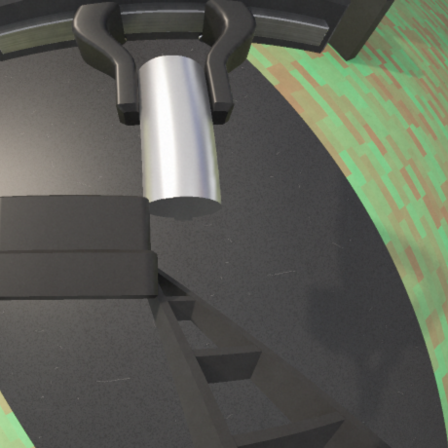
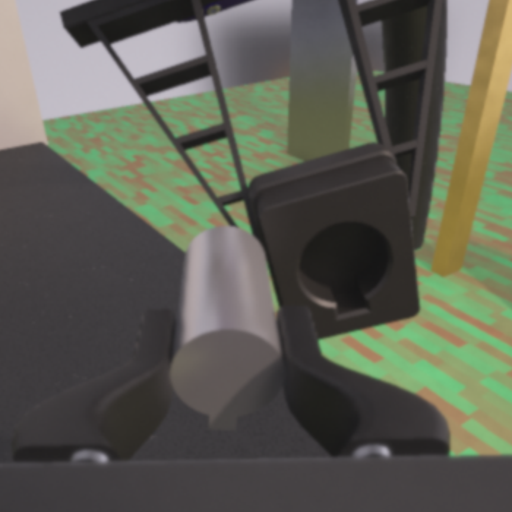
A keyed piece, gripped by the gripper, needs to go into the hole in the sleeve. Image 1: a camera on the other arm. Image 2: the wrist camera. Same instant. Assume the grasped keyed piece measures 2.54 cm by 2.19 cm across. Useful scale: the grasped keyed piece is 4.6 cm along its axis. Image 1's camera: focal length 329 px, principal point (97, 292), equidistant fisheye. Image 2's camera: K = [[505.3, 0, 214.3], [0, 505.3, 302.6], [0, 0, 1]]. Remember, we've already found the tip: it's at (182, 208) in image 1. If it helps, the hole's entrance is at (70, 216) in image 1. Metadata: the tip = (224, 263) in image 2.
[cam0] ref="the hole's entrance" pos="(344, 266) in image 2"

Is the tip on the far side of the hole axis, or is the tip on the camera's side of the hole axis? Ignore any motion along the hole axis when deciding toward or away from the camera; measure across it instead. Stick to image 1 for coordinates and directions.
camera's side
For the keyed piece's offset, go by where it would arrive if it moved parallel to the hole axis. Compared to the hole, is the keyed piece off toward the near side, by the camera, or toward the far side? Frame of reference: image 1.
Toward the near side, 5 mm.
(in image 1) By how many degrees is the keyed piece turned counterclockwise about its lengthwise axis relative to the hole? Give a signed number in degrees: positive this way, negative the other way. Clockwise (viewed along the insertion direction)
-20
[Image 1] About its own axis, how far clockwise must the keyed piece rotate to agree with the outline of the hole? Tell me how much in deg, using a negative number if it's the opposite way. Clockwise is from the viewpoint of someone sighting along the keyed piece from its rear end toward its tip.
-20
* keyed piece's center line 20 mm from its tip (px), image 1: (178, 144)
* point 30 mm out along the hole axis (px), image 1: (71, 127)
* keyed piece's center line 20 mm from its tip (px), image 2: (225, 303)
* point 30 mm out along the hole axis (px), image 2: (374, 328)
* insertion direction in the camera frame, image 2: [0.00, -0.52, 0.86]
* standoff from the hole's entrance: 1 mm
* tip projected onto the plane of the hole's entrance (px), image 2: (224, 262)
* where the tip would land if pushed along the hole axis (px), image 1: (182, 210)
